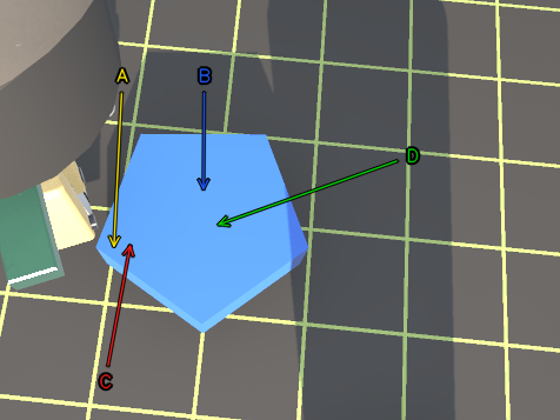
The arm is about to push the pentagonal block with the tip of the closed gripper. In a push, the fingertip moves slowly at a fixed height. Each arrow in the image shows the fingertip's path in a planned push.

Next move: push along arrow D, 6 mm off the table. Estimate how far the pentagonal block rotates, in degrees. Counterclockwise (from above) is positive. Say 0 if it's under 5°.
0
